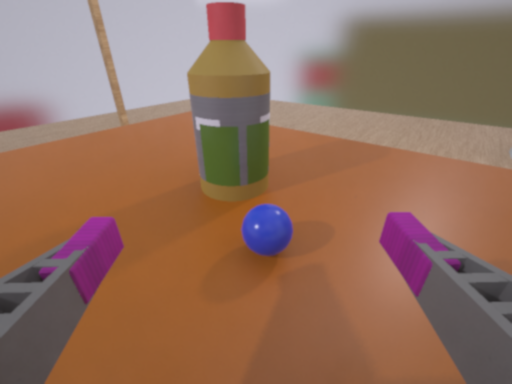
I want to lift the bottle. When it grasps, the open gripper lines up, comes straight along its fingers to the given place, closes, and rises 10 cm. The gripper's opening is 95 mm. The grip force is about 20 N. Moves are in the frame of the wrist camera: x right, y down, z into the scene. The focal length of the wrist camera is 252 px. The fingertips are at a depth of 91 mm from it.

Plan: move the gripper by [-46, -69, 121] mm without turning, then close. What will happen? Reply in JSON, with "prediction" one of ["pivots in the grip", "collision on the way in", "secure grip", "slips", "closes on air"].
{"prediction": "collision on the way in"}

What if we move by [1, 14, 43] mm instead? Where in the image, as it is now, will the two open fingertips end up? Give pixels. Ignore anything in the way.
[164, 246] and [343, 243]

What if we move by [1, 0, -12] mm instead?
[103, 240] and [404, 234]

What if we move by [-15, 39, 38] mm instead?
[131, 296] and [316, 292]

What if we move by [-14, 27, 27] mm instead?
[121, 280] and [322, 276]

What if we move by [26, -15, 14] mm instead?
[201, 191] and [428, 187]

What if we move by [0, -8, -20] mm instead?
[80, 215] and [418, 209]
